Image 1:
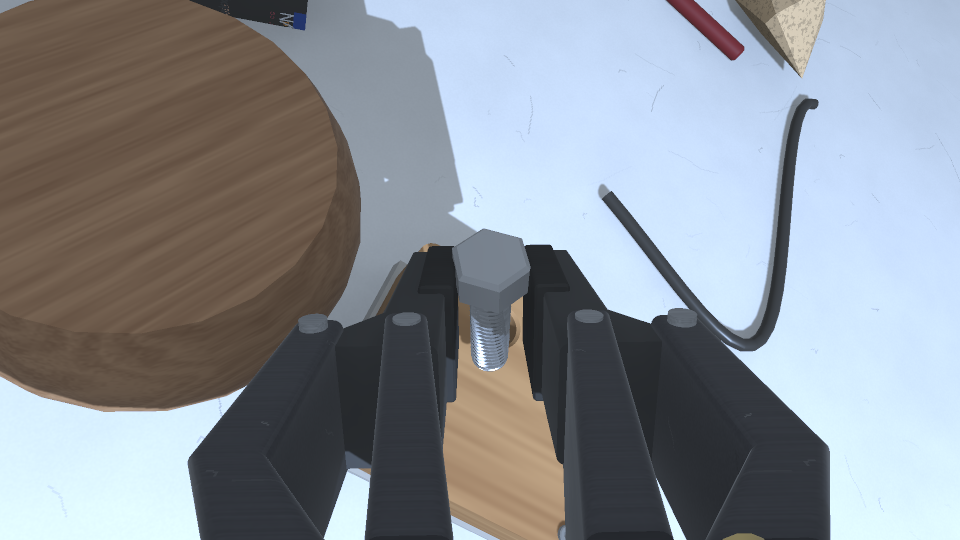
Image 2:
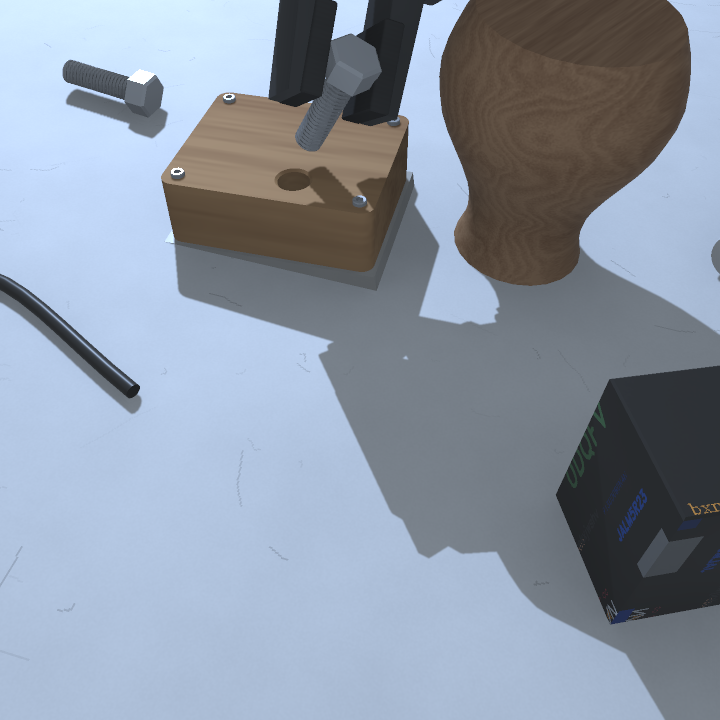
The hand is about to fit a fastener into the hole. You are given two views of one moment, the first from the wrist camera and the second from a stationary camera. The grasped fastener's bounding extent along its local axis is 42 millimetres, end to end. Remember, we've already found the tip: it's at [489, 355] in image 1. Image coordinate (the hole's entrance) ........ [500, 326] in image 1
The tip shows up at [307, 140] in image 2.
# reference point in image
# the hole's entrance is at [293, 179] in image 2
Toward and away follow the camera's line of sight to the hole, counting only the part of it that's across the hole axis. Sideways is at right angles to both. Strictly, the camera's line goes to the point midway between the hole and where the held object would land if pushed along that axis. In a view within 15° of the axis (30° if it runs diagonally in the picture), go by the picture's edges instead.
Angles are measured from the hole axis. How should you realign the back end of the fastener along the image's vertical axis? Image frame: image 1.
Tilt it down

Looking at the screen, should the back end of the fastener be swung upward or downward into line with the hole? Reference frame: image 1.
downward

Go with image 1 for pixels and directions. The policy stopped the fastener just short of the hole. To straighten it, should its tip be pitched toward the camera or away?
Its tip should be pitched toward the camera.

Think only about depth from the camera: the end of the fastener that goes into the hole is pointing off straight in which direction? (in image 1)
Away from the camera

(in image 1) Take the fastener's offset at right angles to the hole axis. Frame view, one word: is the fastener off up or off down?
down

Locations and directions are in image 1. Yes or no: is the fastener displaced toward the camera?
Yes

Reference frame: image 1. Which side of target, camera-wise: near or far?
Near.
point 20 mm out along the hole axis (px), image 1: [531, 307]
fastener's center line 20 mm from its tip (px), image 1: [490, 313]
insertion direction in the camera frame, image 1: [-0.38, 0.32, 0.87]
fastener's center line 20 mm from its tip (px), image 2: [330, 101]
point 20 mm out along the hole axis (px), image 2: [289, 127]
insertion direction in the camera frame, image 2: [0.00, 0.67, 0.74]
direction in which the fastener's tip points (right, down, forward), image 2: [-0.41, 0.41, 0.81]
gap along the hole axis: 7.7 mm
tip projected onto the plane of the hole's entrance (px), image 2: [309, 159]
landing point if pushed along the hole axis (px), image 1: [478, 361]

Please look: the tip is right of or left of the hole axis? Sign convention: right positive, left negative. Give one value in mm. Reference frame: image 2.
5.8

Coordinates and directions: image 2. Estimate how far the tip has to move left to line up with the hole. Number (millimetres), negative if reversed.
5.8
